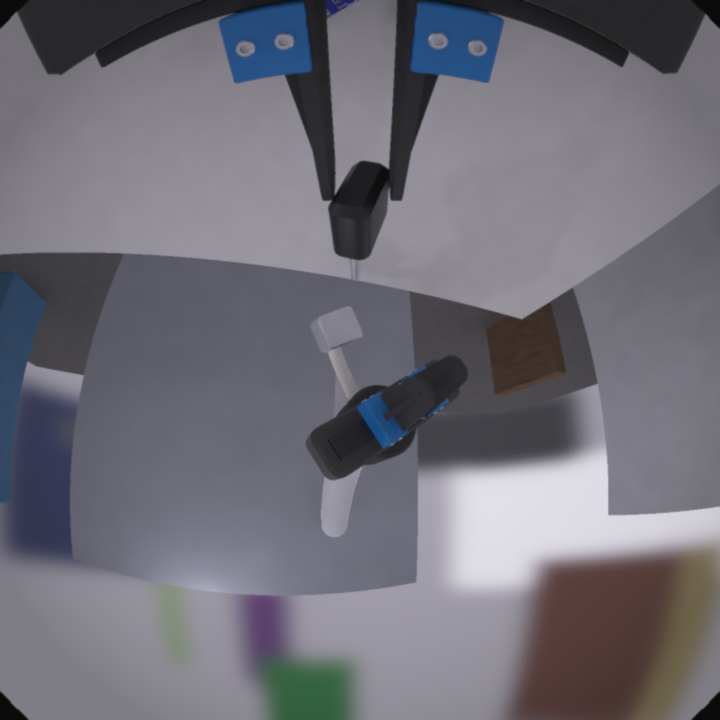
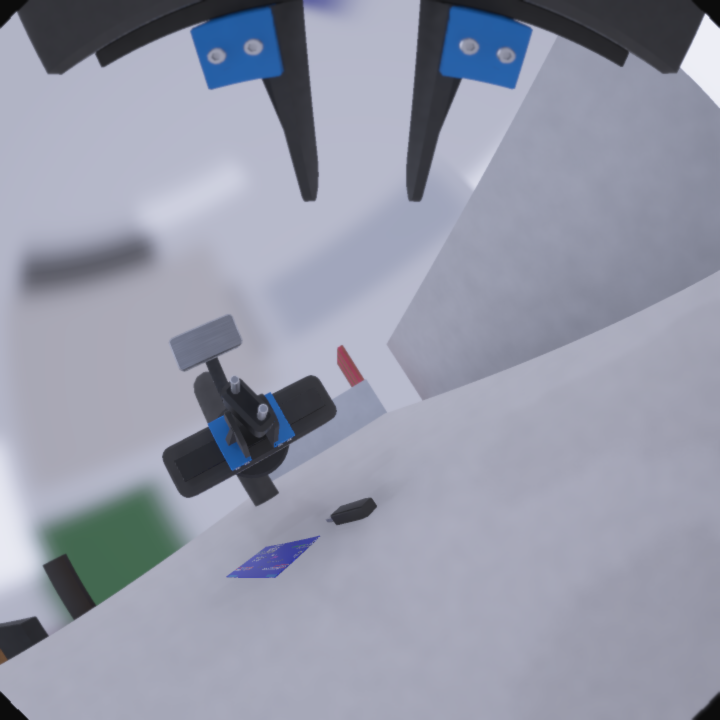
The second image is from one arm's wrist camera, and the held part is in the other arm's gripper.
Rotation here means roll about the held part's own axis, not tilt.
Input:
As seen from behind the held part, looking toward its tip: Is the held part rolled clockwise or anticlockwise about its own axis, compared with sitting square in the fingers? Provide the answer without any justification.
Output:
clockwise
